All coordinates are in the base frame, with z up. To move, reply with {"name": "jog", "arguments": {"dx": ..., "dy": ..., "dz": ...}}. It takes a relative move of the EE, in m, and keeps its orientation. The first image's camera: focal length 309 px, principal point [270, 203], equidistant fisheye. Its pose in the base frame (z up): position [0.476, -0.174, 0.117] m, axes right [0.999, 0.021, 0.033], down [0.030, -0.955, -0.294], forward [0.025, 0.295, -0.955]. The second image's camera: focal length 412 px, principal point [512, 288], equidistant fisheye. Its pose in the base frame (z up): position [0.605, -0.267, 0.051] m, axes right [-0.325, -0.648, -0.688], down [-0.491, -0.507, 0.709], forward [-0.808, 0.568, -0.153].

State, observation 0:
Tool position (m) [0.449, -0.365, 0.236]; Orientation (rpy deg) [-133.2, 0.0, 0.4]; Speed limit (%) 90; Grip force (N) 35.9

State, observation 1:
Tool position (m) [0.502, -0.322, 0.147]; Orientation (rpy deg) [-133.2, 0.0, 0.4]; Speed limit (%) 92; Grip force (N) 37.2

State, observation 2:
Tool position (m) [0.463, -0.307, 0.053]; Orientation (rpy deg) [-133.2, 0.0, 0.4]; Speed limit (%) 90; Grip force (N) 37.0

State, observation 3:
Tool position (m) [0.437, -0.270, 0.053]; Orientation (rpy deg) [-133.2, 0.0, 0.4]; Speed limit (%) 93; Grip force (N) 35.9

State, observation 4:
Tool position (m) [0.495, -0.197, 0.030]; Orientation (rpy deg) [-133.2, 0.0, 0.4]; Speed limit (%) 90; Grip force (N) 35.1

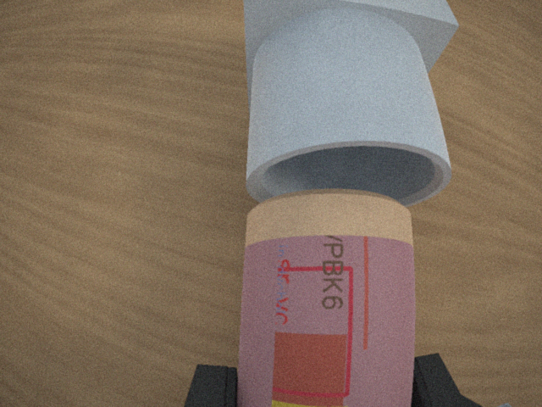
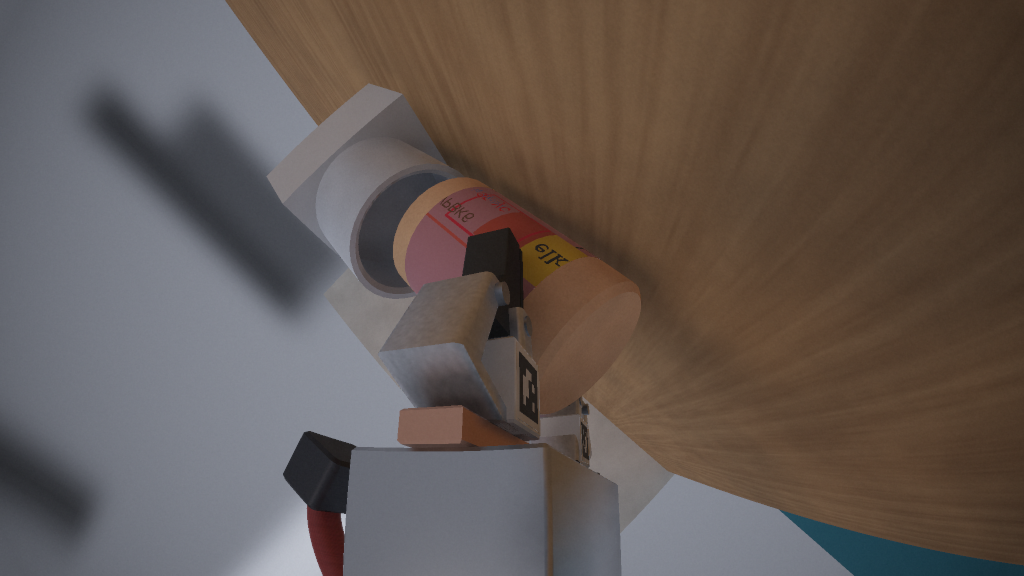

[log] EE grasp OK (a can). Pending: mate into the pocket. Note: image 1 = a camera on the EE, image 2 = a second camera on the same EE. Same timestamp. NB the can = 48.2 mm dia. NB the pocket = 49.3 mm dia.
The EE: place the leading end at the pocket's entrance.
{"name": "jog", "arguments": {"dx": 0.004, "dy": 0.005, "dz": 0.008}}
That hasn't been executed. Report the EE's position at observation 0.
[0.449, -0.365, 0.236]
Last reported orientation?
[-133.2, 0.0, 0.4]
